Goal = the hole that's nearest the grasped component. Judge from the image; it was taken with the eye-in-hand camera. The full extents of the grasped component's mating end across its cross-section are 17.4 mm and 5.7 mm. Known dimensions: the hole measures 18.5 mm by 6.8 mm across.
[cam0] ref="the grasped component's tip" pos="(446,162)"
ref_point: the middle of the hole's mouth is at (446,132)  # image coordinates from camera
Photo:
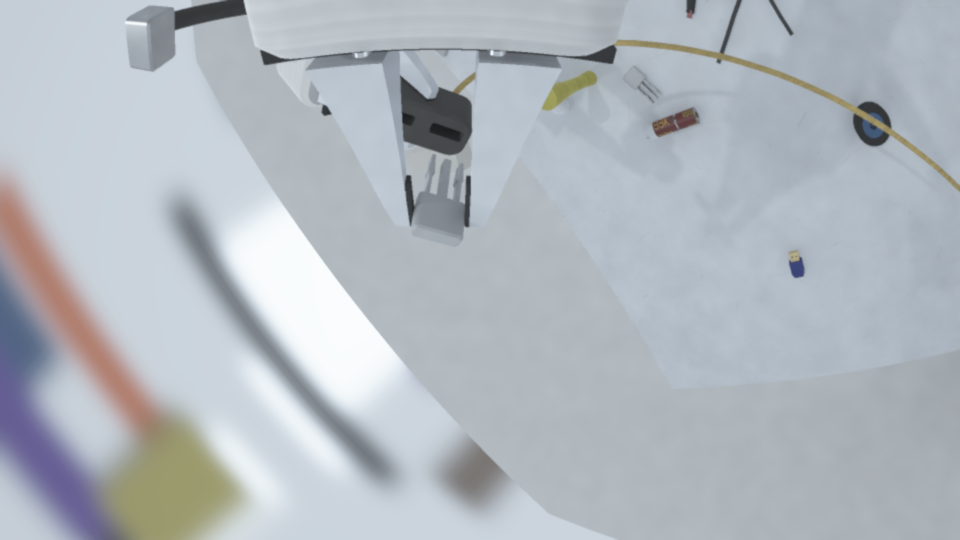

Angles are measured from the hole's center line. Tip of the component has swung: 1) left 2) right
2
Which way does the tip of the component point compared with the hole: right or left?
Right
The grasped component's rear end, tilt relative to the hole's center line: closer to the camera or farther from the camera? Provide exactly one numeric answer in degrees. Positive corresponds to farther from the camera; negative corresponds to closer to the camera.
7
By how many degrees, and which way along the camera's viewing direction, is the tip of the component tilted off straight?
7° toward the camera
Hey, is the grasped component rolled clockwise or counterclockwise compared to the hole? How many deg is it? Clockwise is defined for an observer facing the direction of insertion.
Counterclockwise, 1°
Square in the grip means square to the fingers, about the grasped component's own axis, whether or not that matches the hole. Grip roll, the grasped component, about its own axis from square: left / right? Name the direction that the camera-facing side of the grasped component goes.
Right
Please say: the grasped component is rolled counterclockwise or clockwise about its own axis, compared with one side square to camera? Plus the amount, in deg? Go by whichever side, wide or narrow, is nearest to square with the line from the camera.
Clockwise, 15°
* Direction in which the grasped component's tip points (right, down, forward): [0.04, -0.88, 0.48]
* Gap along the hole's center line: 28.3 mm
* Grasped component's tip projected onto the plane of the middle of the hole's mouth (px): (448,130)
